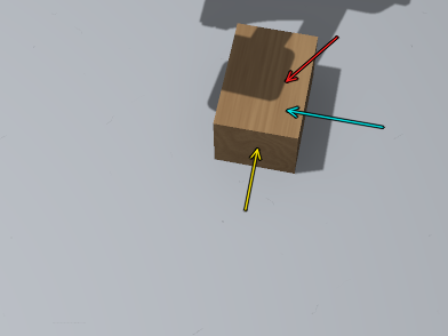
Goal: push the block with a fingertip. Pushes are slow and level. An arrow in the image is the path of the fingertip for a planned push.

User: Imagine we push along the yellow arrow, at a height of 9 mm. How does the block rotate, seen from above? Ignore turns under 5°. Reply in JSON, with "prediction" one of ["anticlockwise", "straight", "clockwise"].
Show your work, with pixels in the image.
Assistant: The push goes from [245, 210] to [257, 149].
In the image, it goes mostly up.
The center of mass is at [265, 98]. Projected to the push's height, it's at [265, 108].
The push's line passes through the center of mass.
Pushing up, through the center of mass, slides it with almost no turn.
Answer: {"prediction": "straight"}
